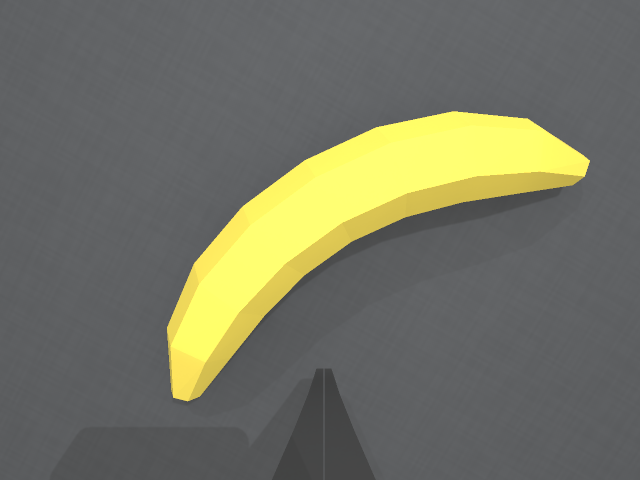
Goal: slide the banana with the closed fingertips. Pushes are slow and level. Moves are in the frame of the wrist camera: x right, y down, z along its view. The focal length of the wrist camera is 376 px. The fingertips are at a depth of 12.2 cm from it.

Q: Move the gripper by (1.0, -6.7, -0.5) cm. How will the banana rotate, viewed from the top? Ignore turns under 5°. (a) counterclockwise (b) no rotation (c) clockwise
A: b

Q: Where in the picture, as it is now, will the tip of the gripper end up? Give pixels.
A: (357, 170)

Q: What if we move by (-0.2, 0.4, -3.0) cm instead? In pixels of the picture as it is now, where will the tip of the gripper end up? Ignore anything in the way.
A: (317, 441)

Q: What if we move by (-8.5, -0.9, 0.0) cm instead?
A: (60, 349)

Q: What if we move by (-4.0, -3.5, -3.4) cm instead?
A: (153, 284)
